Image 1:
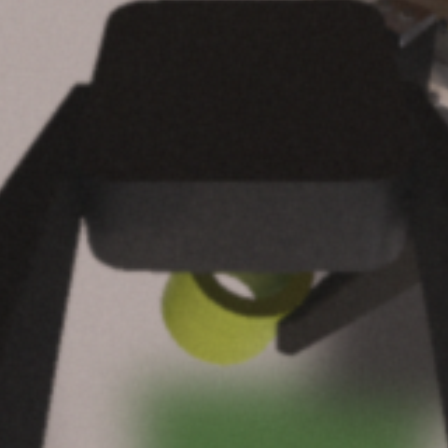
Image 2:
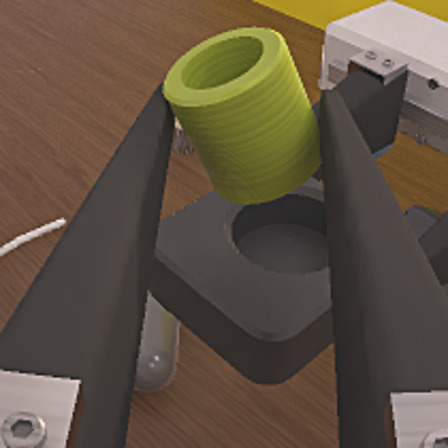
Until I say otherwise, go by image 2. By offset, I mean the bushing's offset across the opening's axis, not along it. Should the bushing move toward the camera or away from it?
away
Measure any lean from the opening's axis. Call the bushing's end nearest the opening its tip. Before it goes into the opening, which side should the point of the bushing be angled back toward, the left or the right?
It should be angled back toward the left.
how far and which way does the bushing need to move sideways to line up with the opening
7.0 mm right
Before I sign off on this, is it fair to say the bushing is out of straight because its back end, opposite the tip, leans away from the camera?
No
